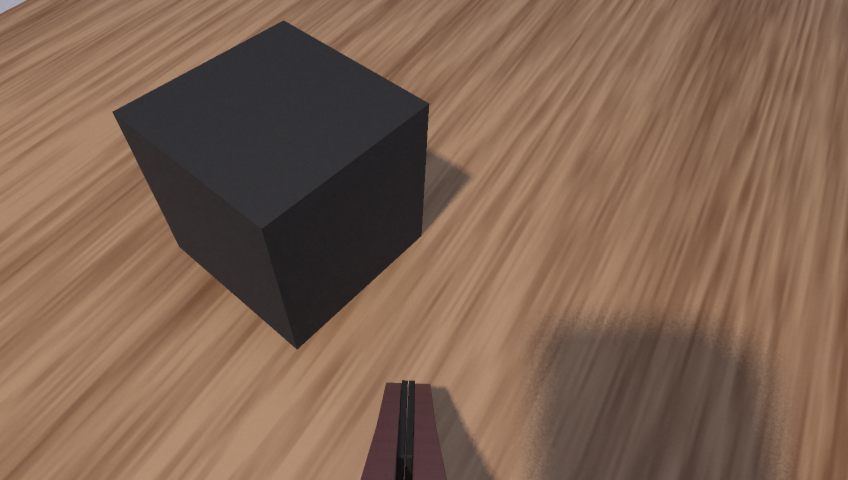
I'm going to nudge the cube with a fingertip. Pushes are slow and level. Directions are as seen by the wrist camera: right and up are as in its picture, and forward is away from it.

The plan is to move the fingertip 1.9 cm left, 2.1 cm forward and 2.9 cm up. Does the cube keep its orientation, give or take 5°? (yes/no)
yes

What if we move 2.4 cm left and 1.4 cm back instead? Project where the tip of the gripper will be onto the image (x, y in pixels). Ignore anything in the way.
[274, 422]

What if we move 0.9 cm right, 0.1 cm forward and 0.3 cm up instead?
[452, 386]

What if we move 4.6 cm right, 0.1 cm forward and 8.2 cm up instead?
[626, 5]
